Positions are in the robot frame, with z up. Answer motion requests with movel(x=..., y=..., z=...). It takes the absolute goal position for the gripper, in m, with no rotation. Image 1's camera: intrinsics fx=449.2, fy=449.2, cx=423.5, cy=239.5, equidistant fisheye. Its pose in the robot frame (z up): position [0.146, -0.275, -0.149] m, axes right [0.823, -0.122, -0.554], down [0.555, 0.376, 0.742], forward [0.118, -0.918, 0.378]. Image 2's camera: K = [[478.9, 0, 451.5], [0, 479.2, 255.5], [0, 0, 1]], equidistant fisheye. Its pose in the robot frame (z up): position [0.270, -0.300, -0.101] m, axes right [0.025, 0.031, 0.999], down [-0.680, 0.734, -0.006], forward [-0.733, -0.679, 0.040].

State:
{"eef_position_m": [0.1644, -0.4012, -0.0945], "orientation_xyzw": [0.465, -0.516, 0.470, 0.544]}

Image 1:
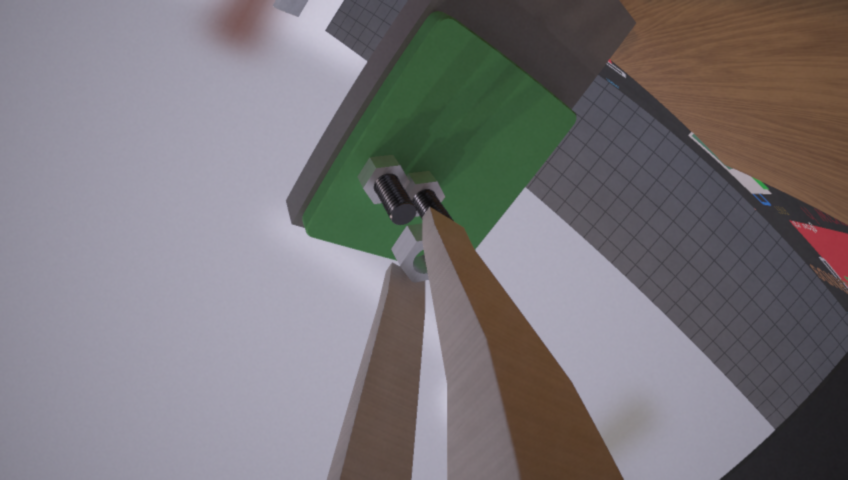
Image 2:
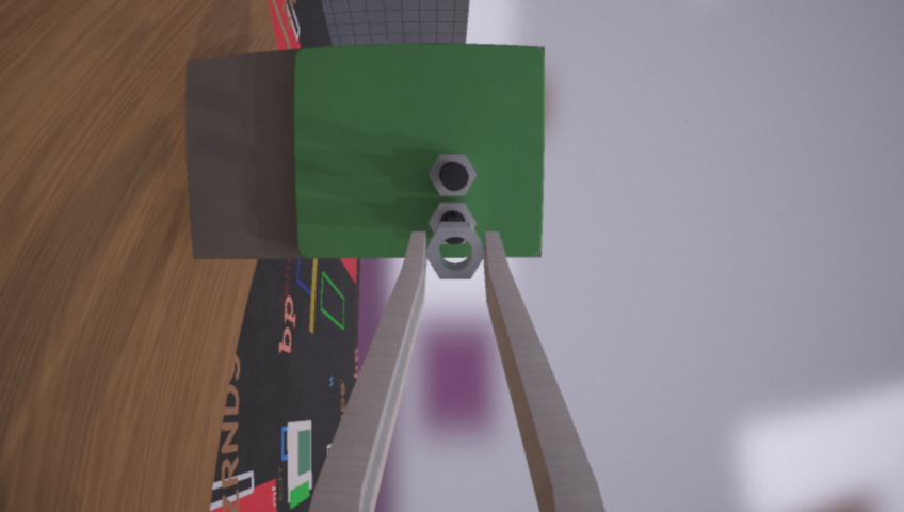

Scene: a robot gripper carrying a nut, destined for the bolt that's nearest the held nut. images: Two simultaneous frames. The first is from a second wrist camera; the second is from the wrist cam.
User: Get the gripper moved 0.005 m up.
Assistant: movel(x=0.1644, y=-0.4012, z=-0.0895)

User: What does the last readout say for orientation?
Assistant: [0.465, -0.516, 0.470, 0.544]

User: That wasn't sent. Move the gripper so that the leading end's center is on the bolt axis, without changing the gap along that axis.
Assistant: movel(x=0.1661, y=-0.4024, z=-0.0938)
